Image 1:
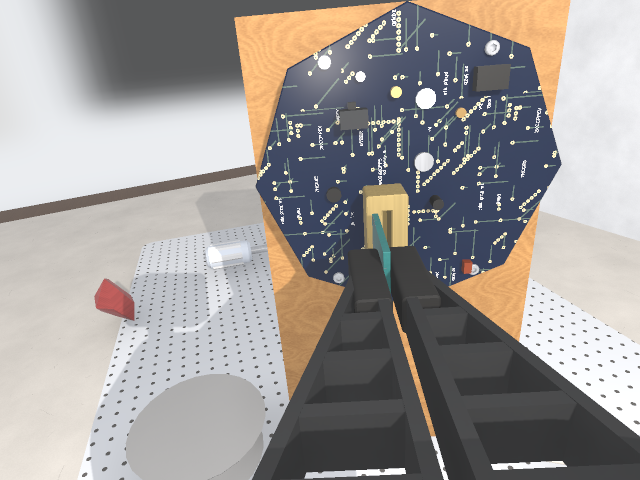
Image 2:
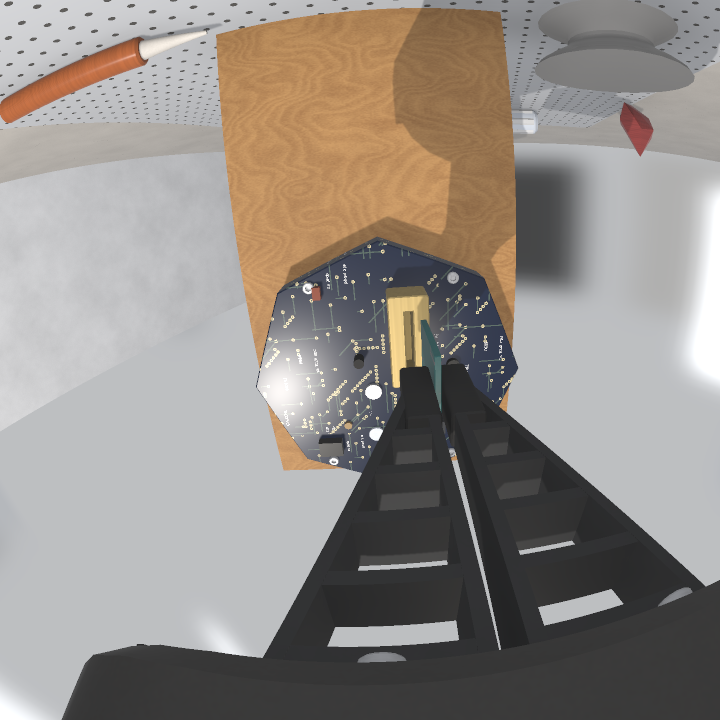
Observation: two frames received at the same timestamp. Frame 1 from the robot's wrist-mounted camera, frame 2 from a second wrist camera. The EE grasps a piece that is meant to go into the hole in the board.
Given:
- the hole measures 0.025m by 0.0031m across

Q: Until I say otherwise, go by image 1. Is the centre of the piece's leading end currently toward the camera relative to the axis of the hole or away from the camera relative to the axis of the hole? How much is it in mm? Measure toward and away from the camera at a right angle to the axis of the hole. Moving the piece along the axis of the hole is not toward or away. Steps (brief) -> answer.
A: Image 1: leading end at (375, 244), hole at (387, 242)
Image 2: leading end at (424, 350), hole at (410, 343)
Let g be the gap along the axis, d the offset away from image 1's camera, and s the offset to the right in image 1
s ≈ -4.4 mm
In image 1 it looks -0.9 mm out along the axis: 0.44 g + 0.9 d + 0.03 s = -0.9
In image 2 it looks 3.5 mm out along the axis: 0.39 g - 0.92 d + 0.08 s = 3.5
Solving: g = 3.7 mm, d = -2.6 mm
Answer: toward, 2.6 mm

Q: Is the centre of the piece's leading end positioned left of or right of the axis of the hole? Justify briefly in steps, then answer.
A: Leading end at (375, 244), hole at (387, 242)
Gap along the axis ≈ 3.6 mm
Pushed straight in, it lands at (374, 240)
Its miss has a component of 11.8 px left
Scale that way ≈ 2.69 px/mm
Offset = 11.8 / 2.69 = 4.4 mm
Answer: left
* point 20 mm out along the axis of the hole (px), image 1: (396, 267)
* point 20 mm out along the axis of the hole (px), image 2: (415, 366)
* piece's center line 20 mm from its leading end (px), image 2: (432, 374)
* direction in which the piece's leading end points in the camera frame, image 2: [-0.01, -0.42, 0.91]
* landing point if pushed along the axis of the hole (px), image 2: (423, 346)
